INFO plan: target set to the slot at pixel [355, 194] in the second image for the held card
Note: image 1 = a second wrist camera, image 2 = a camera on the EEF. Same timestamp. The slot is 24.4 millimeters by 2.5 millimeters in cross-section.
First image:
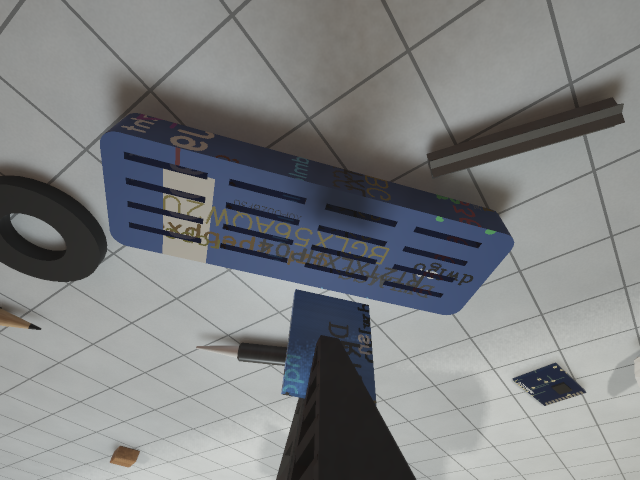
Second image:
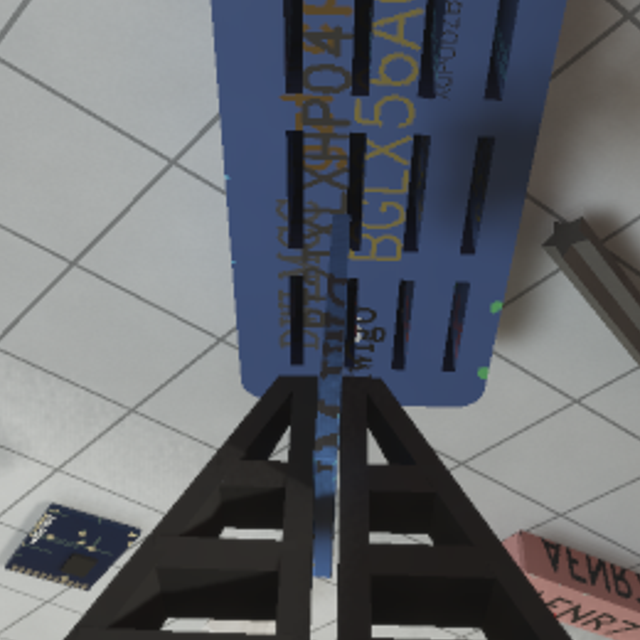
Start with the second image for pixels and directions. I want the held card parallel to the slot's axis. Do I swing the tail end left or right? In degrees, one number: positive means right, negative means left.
+1
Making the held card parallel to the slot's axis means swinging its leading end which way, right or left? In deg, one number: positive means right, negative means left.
-1
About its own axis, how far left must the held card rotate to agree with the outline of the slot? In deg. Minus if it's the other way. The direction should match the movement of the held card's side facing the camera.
0
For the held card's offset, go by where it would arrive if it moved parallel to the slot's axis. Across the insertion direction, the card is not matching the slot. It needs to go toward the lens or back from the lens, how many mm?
Back from the lens, 3.8 mm.
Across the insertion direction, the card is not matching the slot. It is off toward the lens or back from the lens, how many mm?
Toward the lens, 3.8 mm.
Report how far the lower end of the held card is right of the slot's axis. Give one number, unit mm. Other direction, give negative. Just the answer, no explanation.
-1.9
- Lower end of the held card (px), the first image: [331, 298]
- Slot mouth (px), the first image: [344, 254]
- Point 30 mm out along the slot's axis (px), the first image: [346, 324]
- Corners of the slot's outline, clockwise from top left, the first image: [312, 244], [377, 259], [375, 264], [310, 249]
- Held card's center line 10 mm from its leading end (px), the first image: [331, 325]
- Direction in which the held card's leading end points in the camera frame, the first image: [0.04, -0.64, 0.77]
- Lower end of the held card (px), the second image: [339, 279]
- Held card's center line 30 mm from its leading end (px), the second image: [324, 504]
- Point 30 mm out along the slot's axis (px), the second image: [352, 365]
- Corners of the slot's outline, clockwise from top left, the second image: [349, 132], [367, 132], [360, 250], [345, 250]
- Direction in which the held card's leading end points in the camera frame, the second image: [0.06, -0.61, 0.79]
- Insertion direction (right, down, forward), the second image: [0.04, -0.61, 0.79]
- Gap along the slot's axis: 19.6 mm
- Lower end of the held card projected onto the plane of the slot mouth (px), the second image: [343, 175]
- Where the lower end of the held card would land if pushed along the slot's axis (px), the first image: [332, 256]
